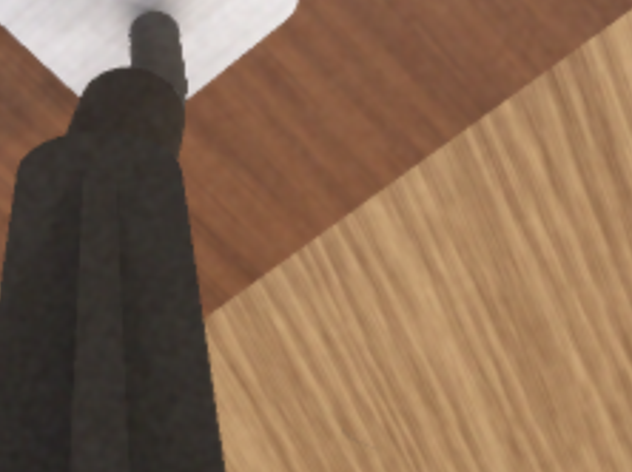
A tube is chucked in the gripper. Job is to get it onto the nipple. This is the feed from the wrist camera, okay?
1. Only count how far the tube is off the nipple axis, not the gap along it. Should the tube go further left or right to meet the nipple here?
right
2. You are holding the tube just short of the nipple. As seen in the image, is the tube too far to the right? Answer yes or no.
No
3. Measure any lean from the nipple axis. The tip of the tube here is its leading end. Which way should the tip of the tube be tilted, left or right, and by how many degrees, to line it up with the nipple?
Left, 9 degrees
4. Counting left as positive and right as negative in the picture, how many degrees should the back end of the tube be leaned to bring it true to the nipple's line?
-9°
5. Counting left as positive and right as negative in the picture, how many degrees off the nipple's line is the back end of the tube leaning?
9°
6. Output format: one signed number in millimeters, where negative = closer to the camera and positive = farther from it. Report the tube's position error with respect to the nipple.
-3.2
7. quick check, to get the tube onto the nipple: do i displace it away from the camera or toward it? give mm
away from the camera, 3.2 mm
